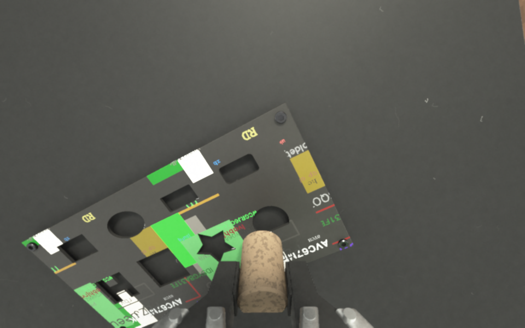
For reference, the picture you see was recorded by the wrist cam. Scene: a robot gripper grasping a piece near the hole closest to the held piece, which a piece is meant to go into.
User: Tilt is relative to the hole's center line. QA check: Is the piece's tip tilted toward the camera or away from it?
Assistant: The tip is tilted 7° toward the camera.
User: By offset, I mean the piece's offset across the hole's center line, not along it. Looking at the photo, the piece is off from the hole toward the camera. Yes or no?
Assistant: No
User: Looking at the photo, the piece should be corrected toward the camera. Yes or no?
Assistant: Yes
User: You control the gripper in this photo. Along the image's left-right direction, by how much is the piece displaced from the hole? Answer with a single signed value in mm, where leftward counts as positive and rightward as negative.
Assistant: +5.4 mm
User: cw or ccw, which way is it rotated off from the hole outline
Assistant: cw
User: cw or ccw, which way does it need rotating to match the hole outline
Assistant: ccw
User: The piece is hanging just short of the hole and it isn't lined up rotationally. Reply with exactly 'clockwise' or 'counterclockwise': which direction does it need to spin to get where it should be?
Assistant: counterclockwise
